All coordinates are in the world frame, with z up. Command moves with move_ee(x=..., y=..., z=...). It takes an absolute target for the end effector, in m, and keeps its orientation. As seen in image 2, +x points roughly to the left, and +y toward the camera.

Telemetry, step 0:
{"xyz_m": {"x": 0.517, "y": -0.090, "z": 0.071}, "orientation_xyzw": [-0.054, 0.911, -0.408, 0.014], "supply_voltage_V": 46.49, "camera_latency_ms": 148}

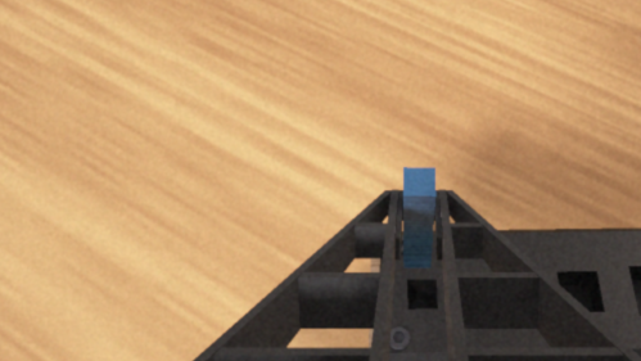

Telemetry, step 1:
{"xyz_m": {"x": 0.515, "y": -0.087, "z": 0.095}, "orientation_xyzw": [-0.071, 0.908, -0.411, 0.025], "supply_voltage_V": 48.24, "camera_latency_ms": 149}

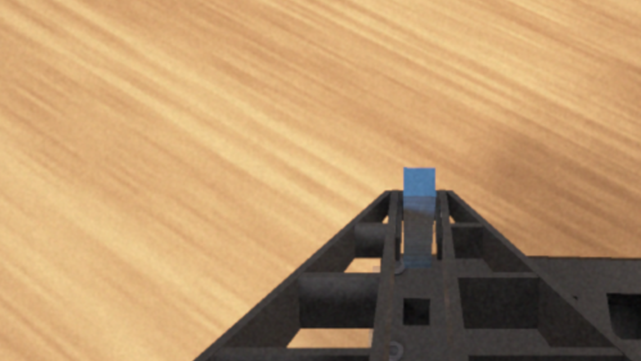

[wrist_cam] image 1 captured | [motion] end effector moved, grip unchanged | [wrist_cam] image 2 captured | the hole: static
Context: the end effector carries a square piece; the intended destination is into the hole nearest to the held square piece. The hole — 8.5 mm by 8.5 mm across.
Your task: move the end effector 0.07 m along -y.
move_ee(x=0.515, y=-0.157, z=0.095)

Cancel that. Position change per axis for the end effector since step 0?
{"x": -0.002, "y": 0.003, "z": 0.024}

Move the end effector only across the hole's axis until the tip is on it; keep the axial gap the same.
move_ee(x=0.514, y=-0.083, z=0.095)
